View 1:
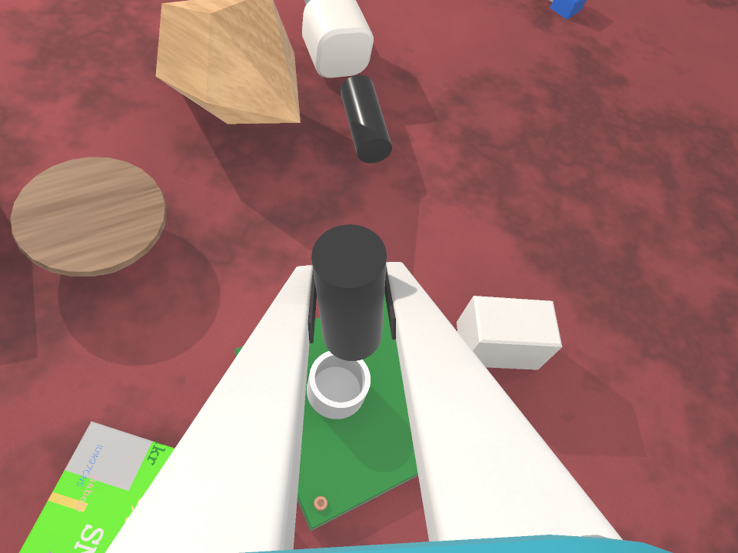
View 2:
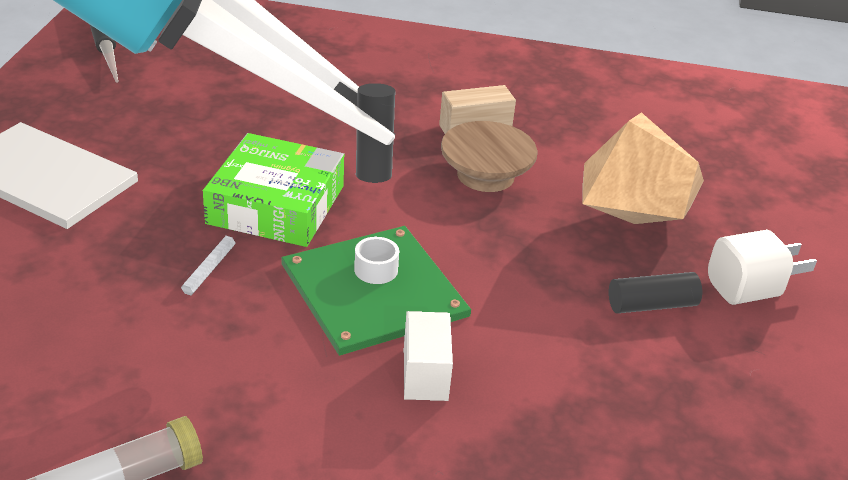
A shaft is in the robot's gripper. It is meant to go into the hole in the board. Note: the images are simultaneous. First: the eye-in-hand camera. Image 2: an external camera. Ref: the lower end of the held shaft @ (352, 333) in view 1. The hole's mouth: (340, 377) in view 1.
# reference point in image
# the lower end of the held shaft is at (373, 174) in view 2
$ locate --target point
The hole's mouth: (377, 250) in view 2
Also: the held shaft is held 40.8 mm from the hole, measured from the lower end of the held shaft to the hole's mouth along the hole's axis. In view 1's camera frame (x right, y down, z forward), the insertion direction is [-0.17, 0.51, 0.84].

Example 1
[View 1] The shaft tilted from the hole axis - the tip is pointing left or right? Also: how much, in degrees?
8° right
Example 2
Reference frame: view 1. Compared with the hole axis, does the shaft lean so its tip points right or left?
Right
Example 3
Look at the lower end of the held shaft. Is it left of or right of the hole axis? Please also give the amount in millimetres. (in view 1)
0.7 mm left
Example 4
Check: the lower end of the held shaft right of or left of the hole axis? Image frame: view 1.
Left
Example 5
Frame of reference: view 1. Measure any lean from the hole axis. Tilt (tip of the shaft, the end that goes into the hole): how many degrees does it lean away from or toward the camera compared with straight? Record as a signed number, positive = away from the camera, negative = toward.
3°
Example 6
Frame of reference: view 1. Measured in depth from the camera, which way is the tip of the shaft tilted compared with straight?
Away from the camera
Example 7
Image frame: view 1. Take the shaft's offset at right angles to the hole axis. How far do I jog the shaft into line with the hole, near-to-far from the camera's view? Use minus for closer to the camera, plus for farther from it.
+3.6 mm
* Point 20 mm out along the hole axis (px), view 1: (348, 353)
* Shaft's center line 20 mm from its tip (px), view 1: (350, 298)
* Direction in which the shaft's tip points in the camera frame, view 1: [-0.01, 0.51, 0.86]
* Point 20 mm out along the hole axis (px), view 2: (379, 215)
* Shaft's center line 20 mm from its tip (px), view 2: (375, 132)
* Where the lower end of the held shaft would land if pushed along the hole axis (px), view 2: (370, 247)
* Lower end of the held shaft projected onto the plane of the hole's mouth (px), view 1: (335, 387)
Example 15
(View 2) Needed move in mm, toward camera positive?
1.6 mm
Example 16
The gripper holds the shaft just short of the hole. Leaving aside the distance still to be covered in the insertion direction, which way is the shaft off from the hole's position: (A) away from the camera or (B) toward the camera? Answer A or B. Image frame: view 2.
A
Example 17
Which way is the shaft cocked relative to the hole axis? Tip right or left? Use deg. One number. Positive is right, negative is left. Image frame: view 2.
1
